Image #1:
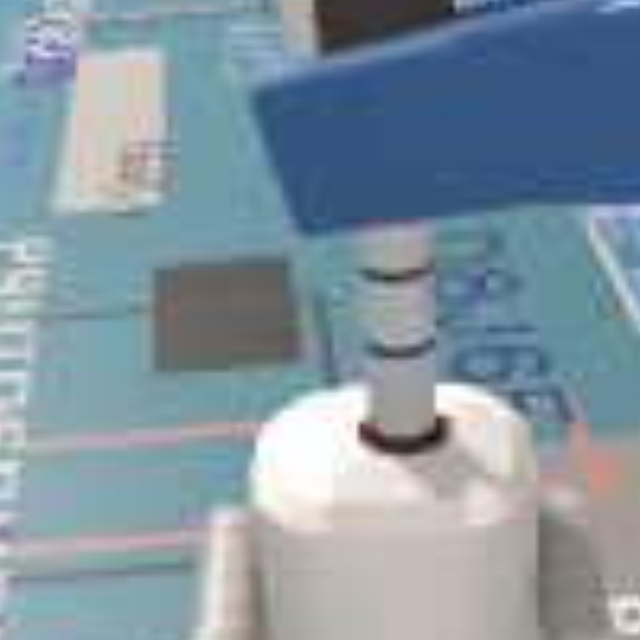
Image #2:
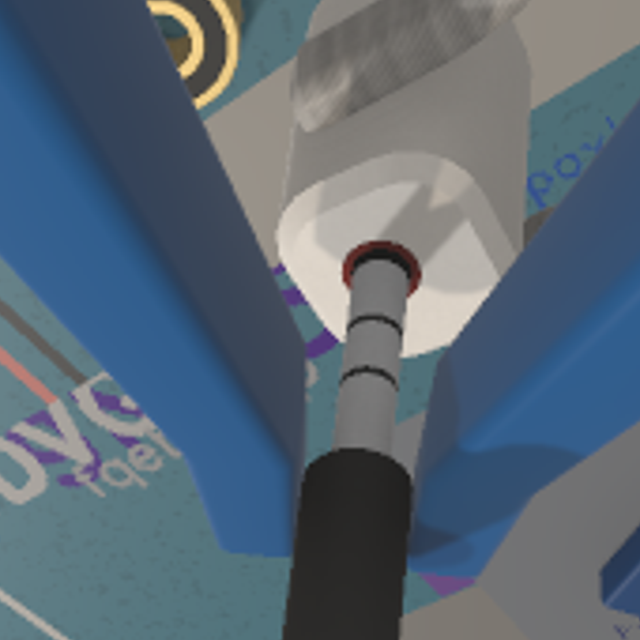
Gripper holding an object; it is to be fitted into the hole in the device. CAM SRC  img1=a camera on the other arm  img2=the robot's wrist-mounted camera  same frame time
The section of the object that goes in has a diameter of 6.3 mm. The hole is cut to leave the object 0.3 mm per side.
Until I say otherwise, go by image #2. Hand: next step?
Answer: It's lined up and straight, so guide it straight in.

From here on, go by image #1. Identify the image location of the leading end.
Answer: (403, 426)

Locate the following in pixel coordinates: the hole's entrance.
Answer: (404, 430)

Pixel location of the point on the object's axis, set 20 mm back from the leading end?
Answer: (394, 231)

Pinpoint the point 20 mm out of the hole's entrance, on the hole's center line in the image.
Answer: (395, 235)

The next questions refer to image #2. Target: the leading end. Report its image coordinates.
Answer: (381, 276)

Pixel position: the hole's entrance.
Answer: (381, 273)

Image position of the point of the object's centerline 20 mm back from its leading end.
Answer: (365, 413)

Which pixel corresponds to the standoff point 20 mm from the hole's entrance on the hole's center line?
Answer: (366, 409)

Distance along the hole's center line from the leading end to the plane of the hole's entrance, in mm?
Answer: 0.4 mm

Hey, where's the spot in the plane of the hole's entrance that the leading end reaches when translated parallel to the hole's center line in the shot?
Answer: (381, 274)

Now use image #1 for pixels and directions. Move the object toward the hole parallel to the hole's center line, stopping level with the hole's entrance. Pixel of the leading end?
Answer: (403, 430)

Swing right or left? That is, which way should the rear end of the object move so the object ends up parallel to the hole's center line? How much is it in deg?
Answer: 0°
